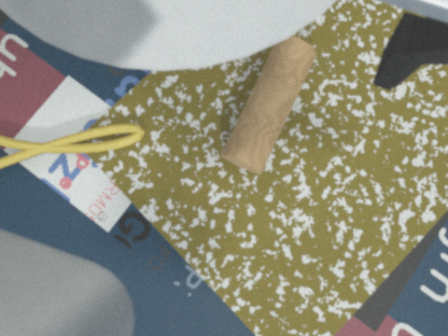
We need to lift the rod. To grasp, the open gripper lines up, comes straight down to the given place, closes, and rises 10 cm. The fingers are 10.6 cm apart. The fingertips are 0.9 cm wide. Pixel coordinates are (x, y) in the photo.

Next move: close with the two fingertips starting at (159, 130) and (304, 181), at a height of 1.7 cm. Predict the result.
It's held firmly, and lifts cleanly.
